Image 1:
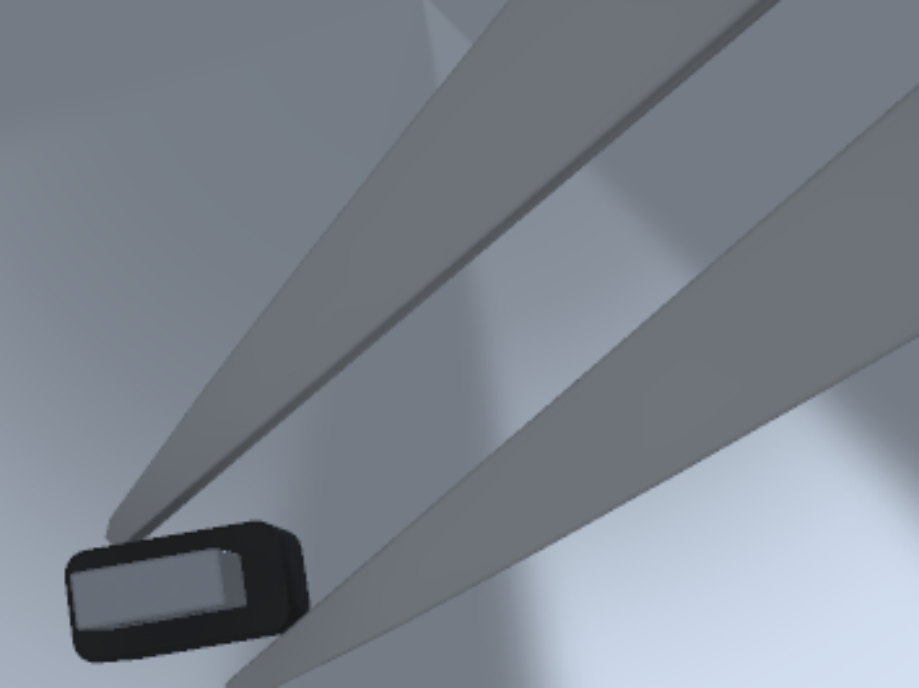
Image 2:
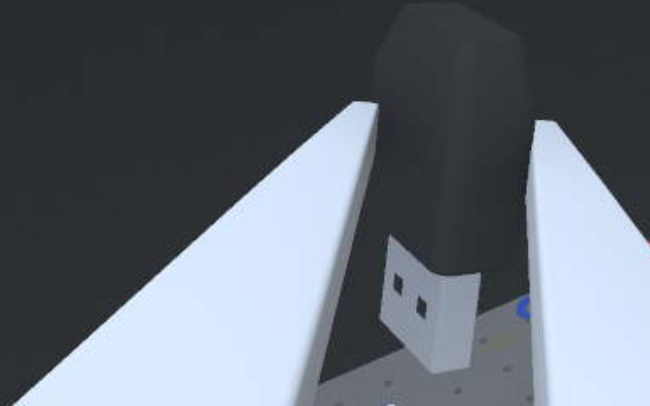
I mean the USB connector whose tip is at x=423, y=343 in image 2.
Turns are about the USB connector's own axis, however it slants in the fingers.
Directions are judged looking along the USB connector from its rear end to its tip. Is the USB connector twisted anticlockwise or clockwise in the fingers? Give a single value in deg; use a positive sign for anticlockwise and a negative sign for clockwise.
31
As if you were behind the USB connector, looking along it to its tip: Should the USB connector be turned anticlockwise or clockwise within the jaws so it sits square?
clockwise
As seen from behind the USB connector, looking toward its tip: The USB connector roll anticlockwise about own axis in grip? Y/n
yes
